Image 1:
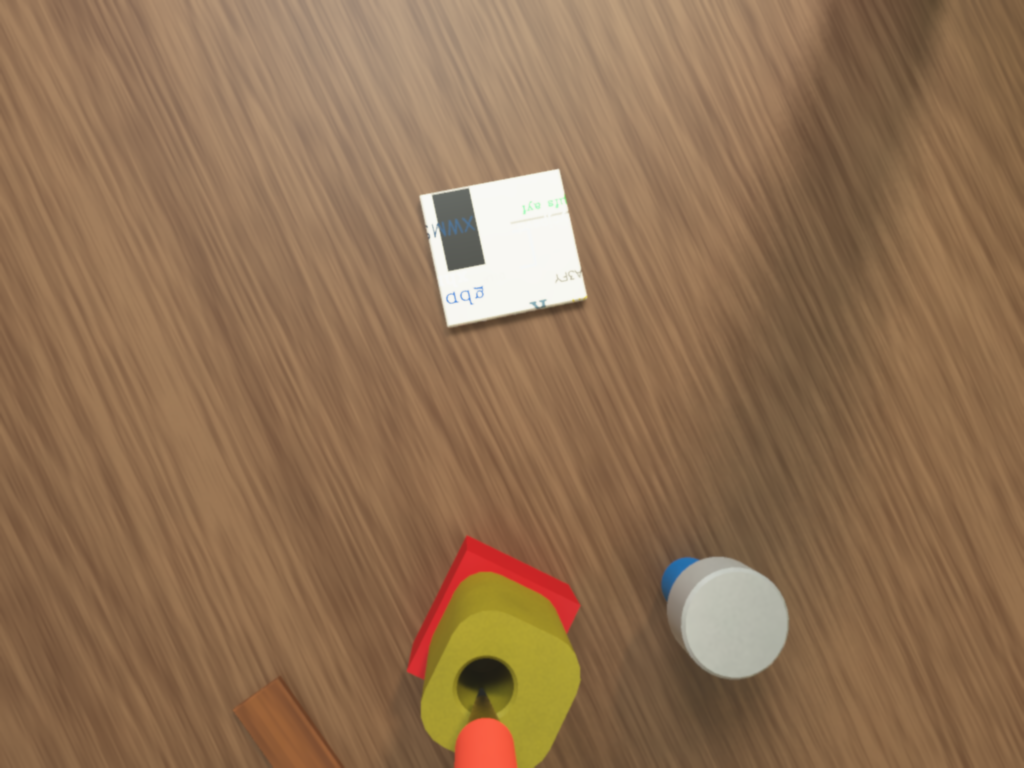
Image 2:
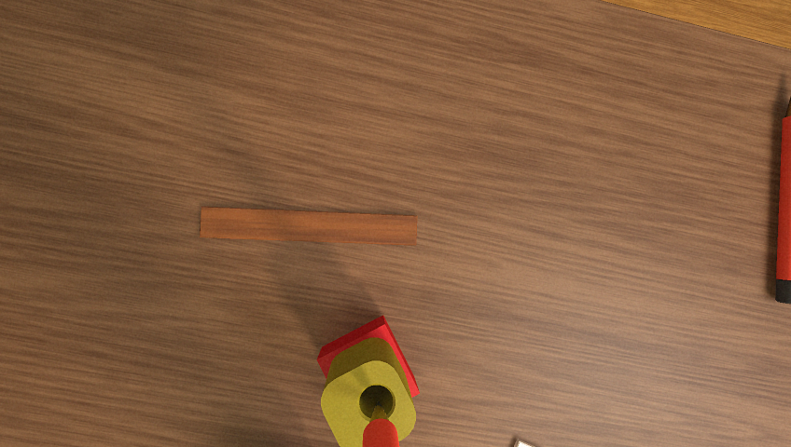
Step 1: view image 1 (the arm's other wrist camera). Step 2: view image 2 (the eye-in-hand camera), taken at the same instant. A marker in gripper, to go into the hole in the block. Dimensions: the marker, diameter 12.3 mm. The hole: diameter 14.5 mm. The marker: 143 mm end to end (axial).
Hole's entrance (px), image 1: [485, 688]
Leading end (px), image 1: [481, 690]
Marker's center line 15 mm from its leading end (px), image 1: [483, 720]
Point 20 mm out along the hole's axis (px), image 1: [488, 728]
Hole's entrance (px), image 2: [376, 403]
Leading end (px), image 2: [378, 402]
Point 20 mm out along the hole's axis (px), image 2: [377, 426]
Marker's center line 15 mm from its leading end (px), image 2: [379, 419]
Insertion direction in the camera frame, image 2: [-0.07, 0.03, 1.00]
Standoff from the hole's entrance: 1.4 mm
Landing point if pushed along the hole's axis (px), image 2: [378, 401]
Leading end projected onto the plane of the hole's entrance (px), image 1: [481, 688]

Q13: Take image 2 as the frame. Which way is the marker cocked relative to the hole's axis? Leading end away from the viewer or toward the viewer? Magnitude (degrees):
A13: 0 degrees
